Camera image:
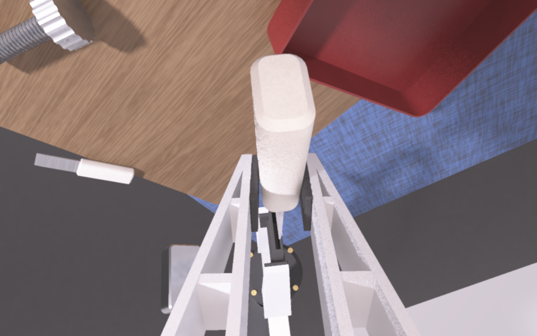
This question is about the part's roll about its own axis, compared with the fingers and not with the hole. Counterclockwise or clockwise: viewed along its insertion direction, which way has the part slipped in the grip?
It has slipped counterclockwise in the grip.
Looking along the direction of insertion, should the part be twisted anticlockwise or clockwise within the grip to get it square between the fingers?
clockwise
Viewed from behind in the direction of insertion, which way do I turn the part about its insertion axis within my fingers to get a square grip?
Clockwise
